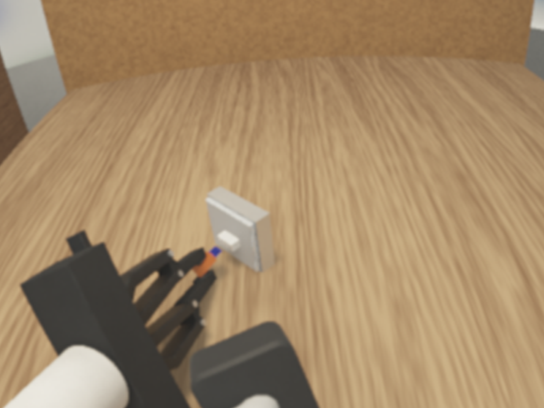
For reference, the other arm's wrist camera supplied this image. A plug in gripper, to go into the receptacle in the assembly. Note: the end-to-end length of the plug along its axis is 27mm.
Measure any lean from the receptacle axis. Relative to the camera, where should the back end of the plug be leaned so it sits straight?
Toward the camera

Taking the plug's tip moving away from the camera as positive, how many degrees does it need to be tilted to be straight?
19°

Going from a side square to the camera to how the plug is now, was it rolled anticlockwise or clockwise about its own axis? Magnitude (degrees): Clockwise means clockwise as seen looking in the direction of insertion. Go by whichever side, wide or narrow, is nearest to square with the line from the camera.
Hard to tell from this view: somewhere between 44° clockwise and 0°. I'd look again from closer, or from another side.

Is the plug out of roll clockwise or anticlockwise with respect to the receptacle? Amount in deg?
Can't tell exactly from this view: somewhere between 11° anticlockwise and 55° anticlockwise. I'd look again from closer, or from another side.

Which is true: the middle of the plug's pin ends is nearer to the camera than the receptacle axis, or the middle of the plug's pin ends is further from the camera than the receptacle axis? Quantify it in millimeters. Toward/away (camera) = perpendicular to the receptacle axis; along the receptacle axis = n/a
Unclear from this view: somewhere between 8.0 mm nearer and 5.0 mm further. A closer look or another angle would help.

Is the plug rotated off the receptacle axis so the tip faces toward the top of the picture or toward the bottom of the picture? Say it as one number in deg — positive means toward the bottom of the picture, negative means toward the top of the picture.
-13

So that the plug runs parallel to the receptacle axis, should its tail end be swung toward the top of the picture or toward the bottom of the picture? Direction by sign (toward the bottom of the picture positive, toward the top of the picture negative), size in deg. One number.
-13

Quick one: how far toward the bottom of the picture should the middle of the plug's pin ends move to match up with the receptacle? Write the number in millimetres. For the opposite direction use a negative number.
-0.1
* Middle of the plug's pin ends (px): (218, 248)
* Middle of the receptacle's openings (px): (224, 243)
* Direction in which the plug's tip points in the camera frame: [0.66, -0.73, 0.15]
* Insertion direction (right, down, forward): [0.69, -0.53, 0.49]
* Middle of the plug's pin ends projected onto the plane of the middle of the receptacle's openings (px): (224, 243)
